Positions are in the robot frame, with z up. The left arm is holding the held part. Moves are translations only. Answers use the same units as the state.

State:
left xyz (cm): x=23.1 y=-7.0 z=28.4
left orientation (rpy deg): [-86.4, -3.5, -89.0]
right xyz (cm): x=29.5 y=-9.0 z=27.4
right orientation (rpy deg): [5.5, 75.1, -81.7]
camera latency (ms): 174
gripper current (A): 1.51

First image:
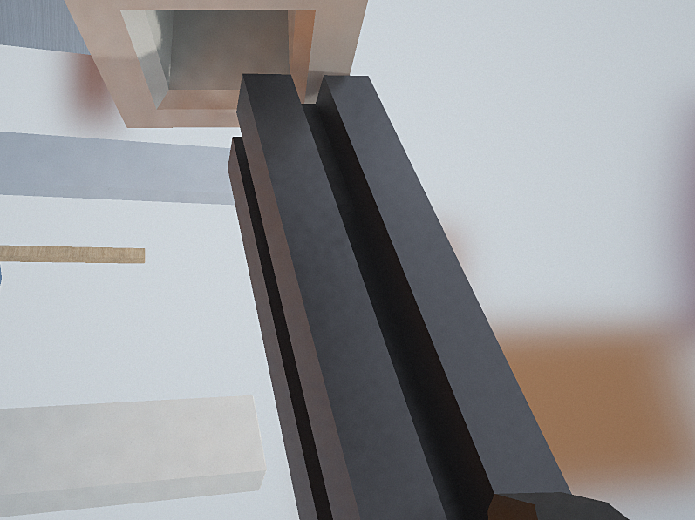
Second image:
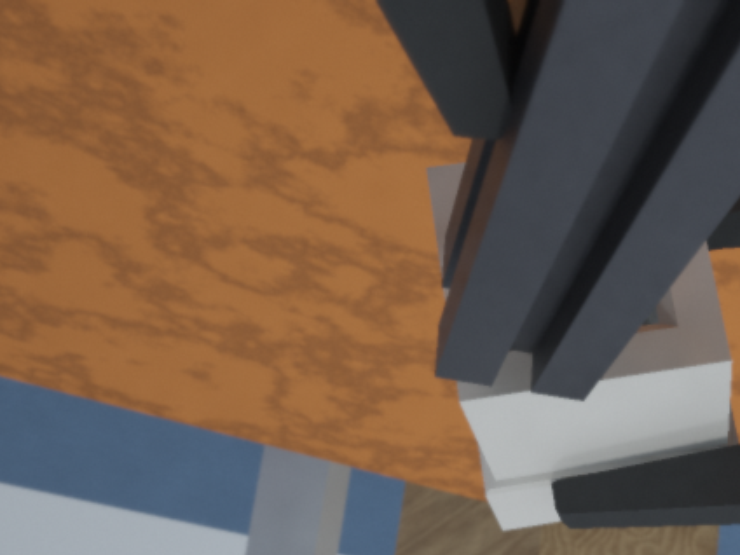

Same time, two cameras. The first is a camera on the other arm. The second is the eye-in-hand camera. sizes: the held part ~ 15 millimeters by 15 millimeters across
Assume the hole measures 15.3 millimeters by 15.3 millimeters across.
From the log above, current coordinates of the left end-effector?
x=23.1 y=-7.0 z=28.4
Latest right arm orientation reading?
[5.5, 75.1, -81.7]
